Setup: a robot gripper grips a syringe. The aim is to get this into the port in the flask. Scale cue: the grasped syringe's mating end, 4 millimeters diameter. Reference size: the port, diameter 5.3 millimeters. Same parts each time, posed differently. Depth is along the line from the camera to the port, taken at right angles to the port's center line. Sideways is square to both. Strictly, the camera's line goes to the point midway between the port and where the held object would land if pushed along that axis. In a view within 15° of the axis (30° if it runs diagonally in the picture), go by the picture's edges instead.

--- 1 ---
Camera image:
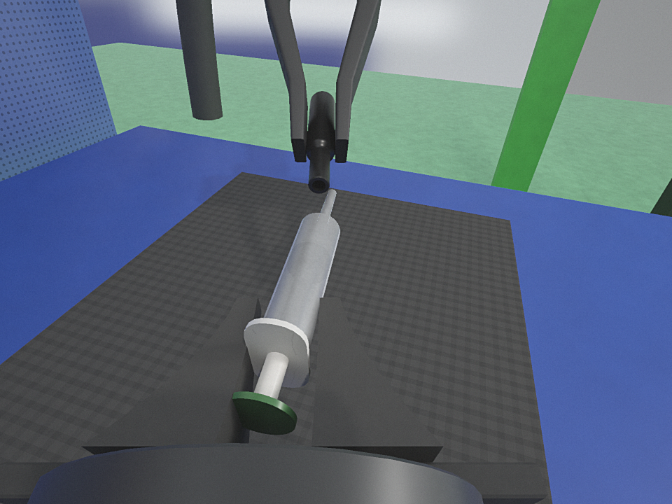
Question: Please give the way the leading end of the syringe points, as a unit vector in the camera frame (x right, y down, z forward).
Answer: [0.18, -0.66, 0.73]

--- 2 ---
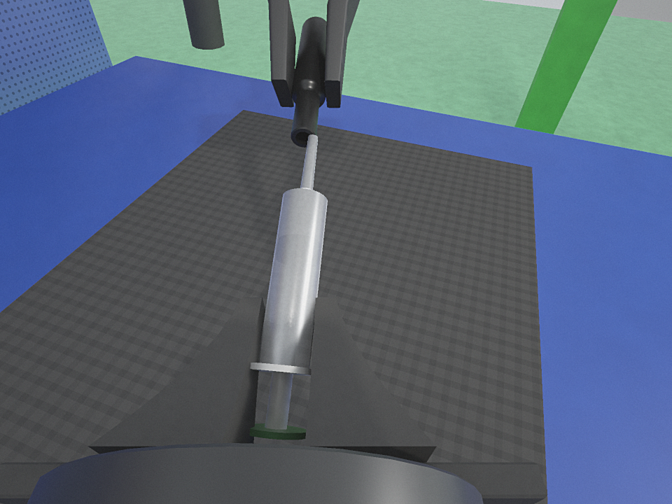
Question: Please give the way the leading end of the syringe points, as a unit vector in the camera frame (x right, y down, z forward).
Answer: [0.09, -0.94, 0.33]

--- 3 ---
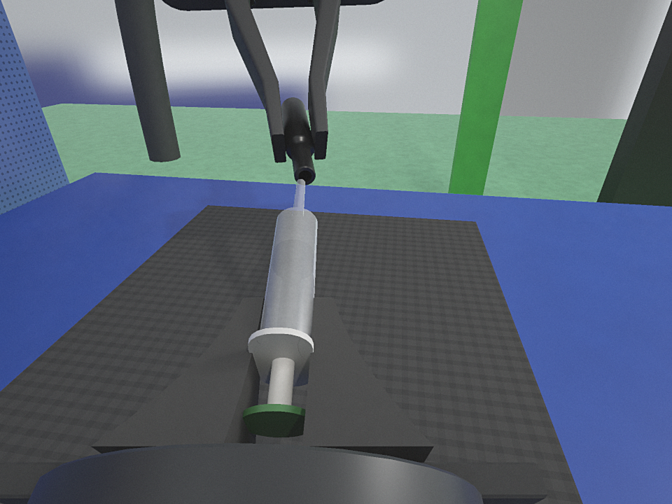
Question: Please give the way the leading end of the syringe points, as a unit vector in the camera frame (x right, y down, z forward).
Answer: [0.00, -0.73, 0.69]

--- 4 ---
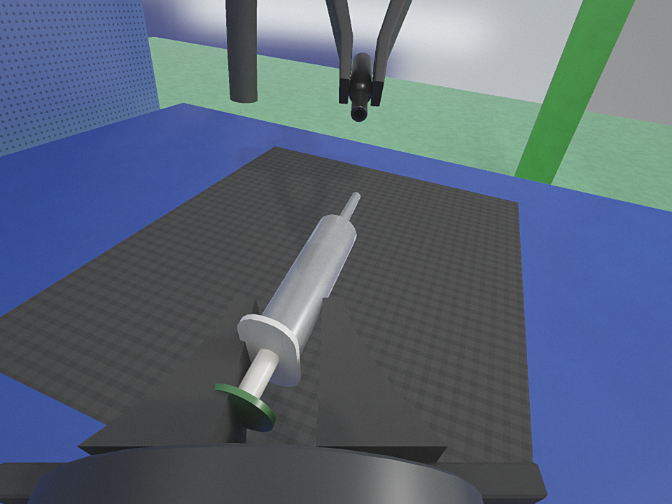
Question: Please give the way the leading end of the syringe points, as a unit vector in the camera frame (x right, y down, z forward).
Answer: [0.33, -0.64, 0.69]

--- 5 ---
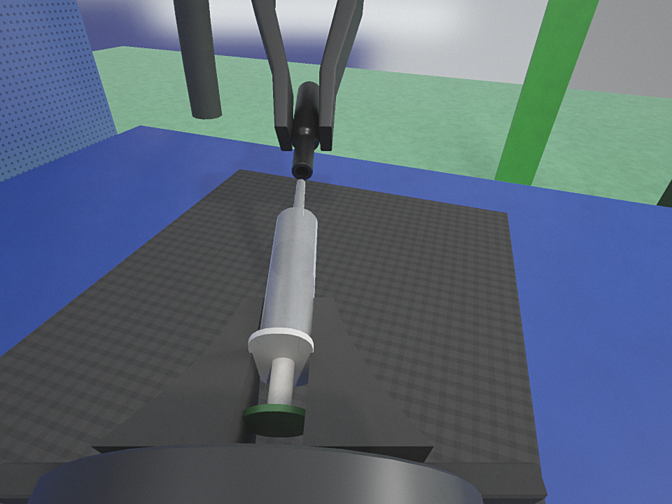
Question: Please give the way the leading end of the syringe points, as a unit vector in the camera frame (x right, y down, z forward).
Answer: [0.00, -0.73, 0.69]

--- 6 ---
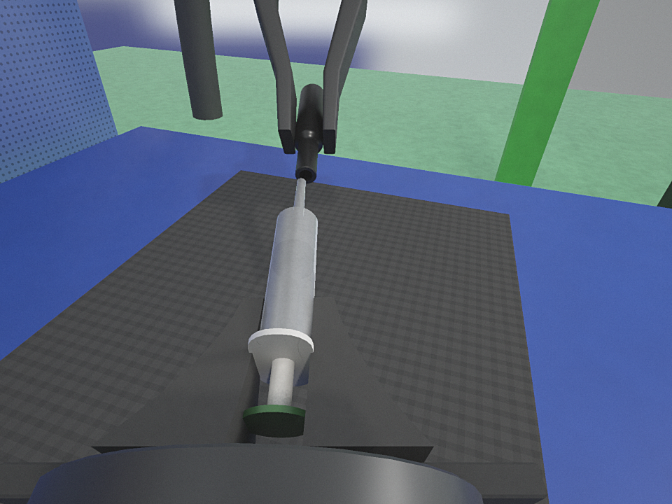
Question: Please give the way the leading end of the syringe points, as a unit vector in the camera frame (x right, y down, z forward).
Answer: [0.00, -0.73, 0.68]

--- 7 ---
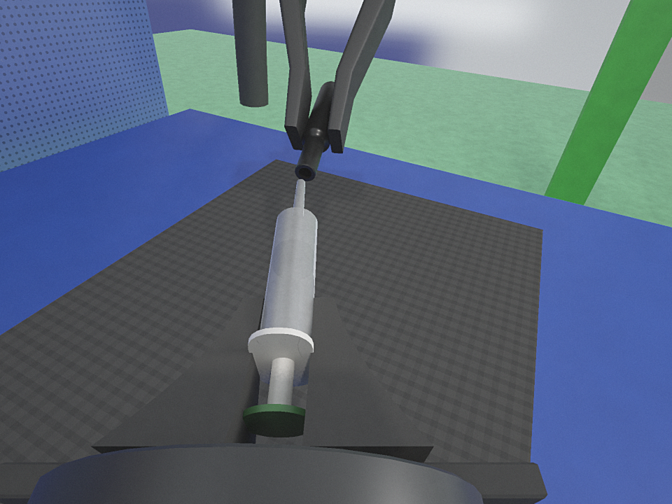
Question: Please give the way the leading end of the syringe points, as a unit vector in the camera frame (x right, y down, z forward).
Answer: [0.00, -0.73, 0.69]

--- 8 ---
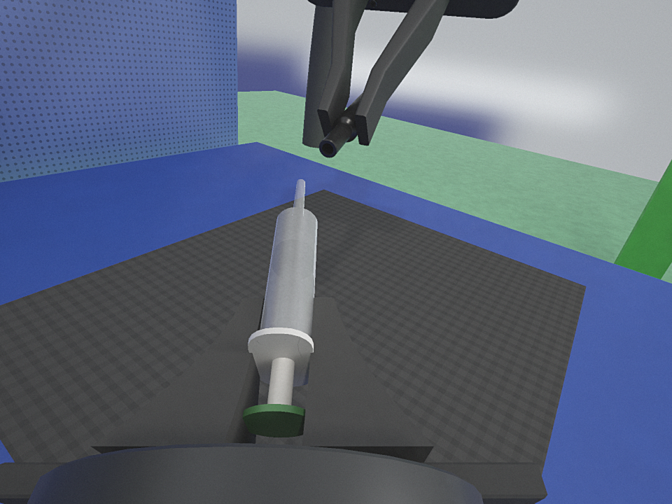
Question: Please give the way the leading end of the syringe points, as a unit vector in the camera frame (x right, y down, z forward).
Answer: [0.00, -0.73, 0.69]
